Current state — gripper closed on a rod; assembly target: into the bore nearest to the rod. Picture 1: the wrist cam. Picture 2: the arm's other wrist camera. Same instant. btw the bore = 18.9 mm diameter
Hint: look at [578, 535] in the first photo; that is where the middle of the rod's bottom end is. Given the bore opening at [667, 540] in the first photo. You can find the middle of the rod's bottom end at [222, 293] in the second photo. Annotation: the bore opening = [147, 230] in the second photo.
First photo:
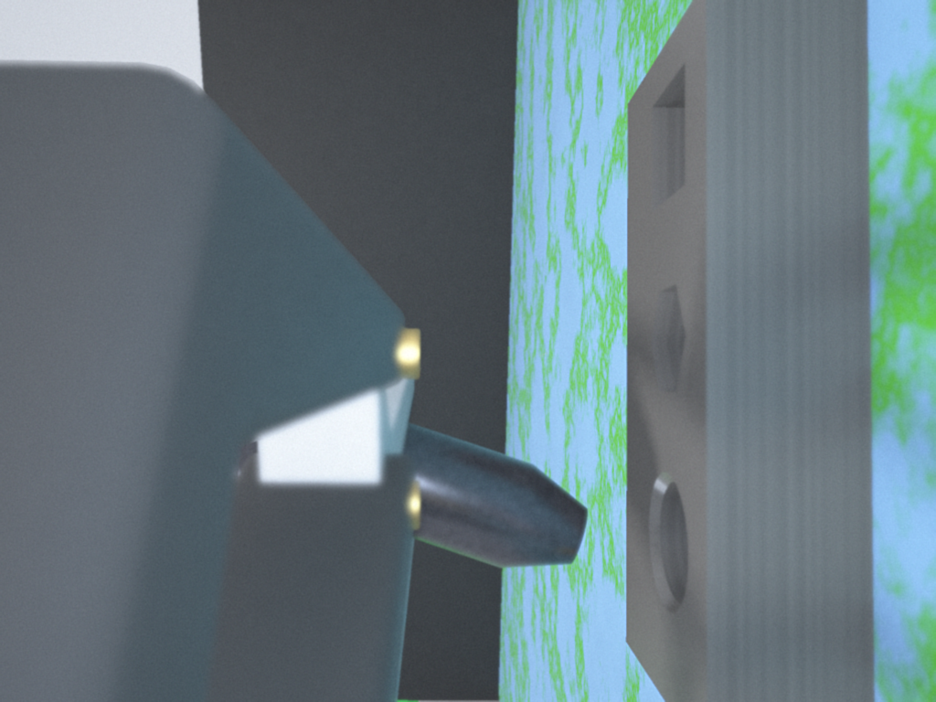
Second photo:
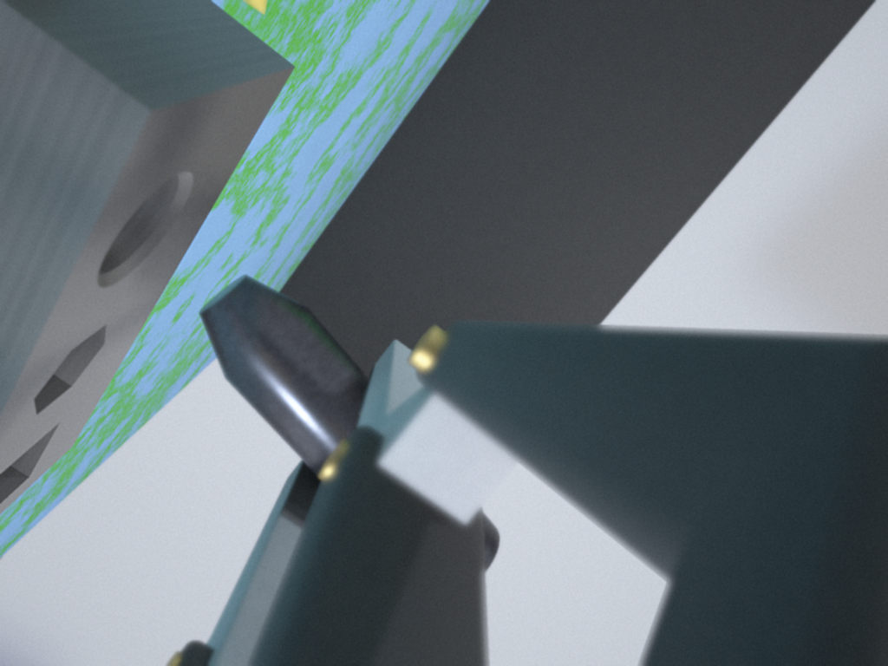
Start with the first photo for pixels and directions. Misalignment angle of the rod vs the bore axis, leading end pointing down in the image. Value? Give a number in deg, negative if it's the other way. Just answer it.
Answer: 18

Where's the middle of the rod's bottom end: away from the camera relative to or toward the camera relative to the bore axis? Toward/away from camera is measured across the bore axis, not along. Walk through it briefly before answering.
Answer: The first photo: leading end at [578, 535], bore at [667, 540]
The second photo: leading end at [222, 293], bore at [147, 230]
Let g be the gap along the axis, d the offset away from the first photo's camera, and s the offset downward in the first photo
s ≈ -0.7 mm
In the first photo it looks 13.7 mm out along the axis: 0.96 g + 0.27 d = 13.7
In the second photo it looks 1.2 mm across the axis (down is positive): -0.72 d - 0.7 s = 1.2
Solving: g = 14.5 mm, d = -1.0 mm
So: toward
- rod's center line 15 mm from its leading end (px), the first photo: [489, 505]
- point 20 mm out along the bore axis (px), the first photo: [543, 539]
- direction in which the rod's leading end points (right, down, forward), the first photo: [0.95, 0.31, -0.04]
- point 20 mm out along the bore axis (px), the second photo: [256, 308]
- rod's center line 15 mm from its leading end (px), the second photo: [286, 363]
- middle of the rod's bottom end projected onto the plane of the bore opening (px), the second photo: [142, 236]
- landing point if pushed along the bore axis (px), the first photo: [668, 536]
